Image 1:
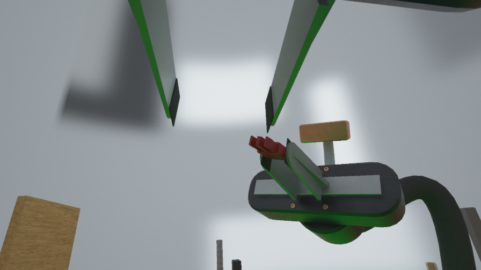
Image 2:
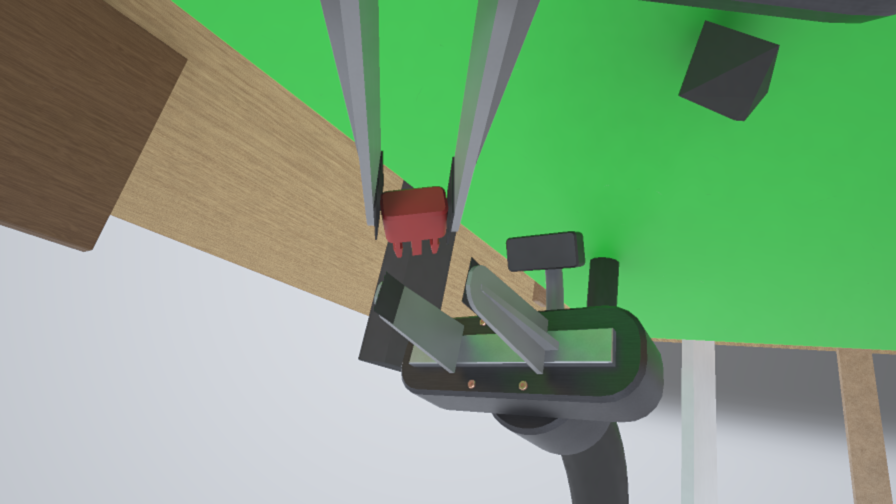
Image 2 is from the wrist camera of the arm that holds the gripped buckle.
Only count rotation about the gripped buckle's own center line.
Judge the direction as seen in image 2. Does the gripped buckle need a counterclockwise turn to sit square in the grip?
no

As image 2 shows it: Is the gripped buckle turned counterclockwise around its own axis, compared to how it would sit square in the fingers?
yes

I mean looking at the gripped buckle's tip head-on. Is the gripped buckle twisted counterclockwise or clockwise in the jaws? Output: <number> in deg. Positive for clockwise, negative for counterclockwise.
10
